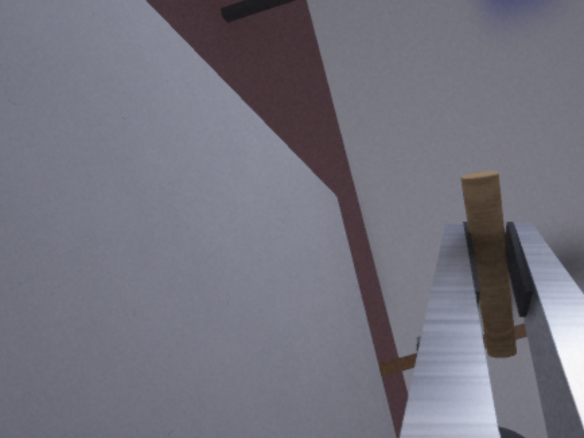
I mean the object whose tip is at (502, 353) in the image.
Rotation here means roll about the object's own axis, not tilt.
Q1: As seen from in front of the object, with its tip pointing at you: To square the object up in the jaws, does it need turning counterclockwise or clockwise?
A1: Clockwise
